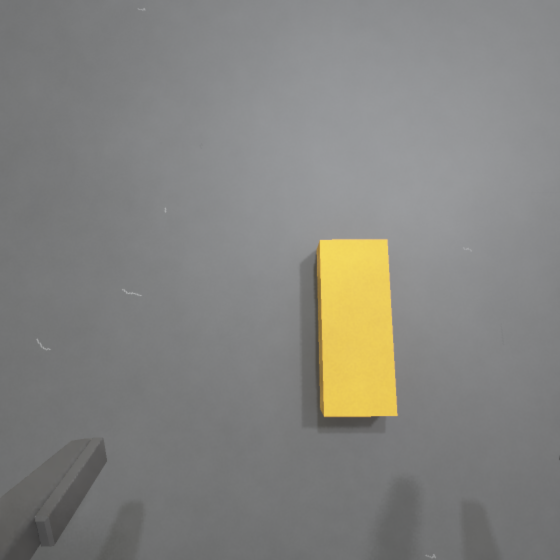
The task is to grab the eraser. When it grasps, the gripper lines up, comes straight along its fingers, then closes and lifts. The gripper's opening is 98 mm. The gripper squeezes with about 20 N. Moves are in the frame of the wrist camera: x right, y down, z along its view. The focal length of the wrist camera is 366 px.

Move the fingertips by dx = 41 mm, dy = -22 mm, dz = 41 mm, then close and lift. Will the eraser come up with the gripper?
Yes.

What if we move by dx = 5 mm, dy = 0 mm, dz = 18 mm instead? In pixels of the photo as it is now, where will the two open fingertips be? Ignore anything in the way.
[159, 416] and [527, 415]
